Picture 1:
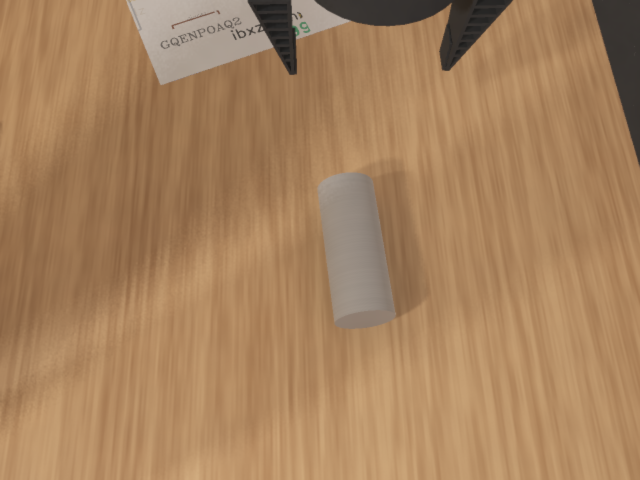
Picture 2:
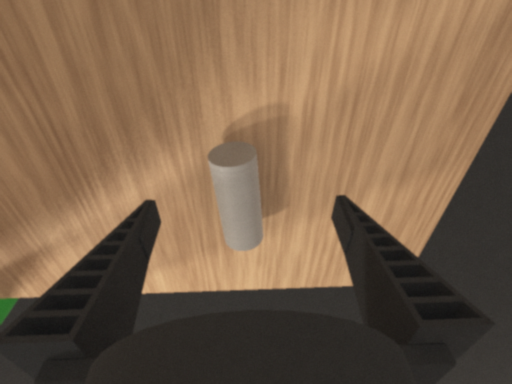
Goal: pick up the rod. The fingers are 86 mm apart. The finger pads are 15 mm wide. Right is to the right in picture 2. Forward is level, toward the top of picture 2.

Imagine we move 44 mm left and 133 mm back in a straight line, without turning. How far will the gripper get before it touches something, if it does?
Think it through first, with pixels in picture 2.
Path of the gripper's tip: (246, 208) to (194, 336)
Height above the table: 122 mm to 122 mm
Nothing is in the way.
Answer: All the way
